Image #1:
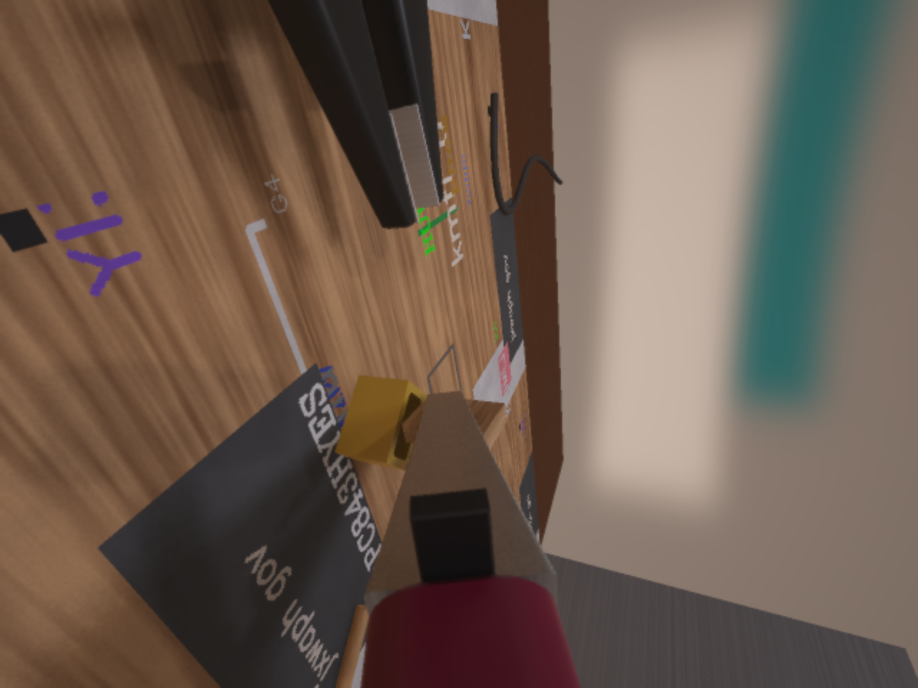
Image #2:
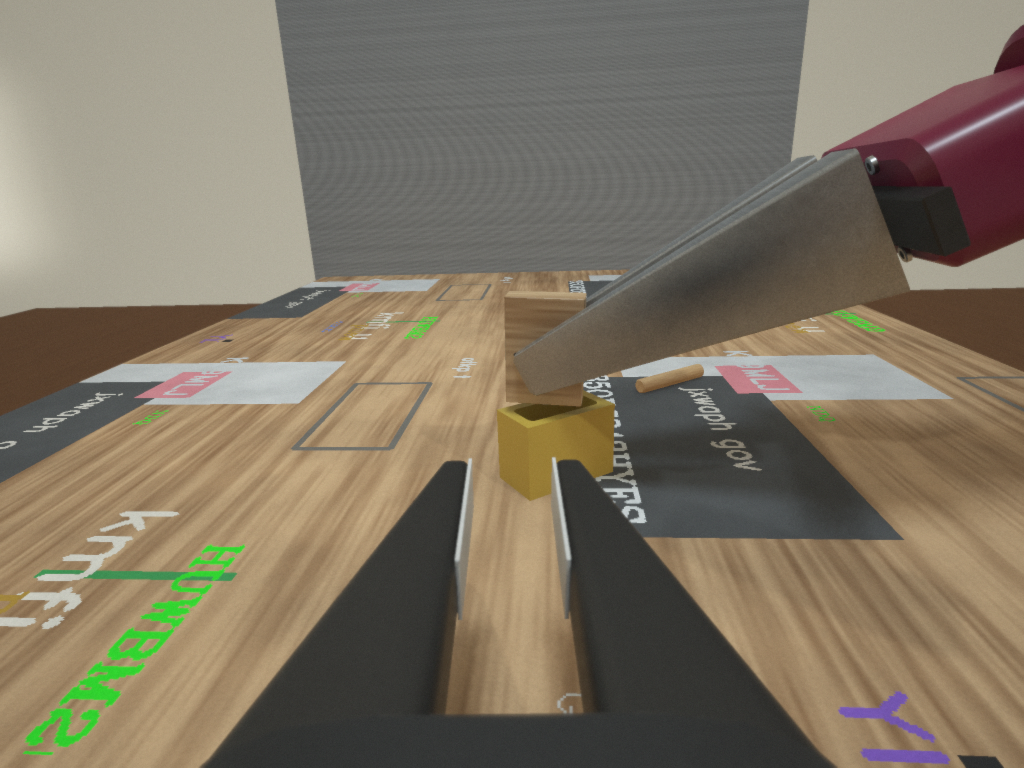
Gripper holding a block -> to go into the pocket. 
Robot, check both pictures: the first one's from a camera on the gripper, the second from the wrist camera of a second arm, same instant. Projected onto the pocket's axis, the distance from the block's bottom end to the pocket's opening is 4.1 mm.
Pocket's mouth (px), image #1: (408, 426)
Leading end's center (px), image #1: (418, 417)
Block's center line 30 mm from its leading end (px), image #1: (477, 425)
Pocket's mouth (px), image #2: (555, 406)
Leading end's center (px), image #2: (544, 399)
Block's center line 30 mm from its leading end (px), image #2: (545, 319)
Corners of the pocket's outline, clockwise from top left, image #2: (511, 410), (577, 393), (599, 403), (531, 422)
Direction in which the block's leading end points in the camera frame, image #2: [0.01, 0.93, 0.36]
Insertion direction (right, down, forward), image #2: [0.03, 0.94, 0.33]
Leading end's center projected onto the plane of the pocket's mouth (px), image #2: (544, 409)
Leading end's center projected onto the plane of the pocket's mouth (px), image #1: (410, 416)
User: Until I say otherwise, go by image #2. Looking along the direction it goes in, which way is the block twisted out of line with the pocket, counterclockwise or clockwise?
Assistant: It's twisted 42° clockwise out of line.
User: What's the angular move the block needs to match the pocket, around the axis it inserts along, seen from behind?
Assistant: 42 degrees counterclockwise
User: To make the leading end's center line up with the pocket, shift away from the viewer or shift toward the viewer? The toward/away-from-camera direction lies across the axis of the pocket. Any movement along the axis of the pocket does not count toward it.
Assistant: Away
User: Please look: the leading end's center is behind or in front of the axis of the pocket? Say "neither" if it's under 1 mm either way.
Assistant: In front
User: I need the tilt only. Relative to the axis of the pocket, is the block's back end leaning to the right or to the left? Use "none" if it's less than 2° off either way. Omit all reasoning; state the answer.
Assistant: none
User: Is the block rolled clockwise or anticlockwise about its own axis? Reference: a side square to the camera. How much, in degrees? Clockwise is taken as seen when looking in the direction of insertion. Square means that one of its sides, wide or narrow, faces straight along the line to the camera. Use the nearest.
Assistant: Clockwise, 7°
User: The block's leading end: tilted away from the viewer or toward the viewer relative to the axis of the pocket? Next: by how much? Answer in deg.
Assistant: Away, 2°
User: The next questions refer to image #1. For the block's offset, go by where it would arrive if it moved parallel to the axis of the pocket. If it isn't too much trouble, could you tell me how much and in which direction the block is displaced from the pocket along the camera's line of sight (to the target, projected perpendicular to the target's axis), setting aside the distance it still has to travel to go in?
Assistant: 1.1 mm away from the camera
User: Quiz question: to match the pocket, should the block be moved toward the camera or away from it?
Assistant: Toward it
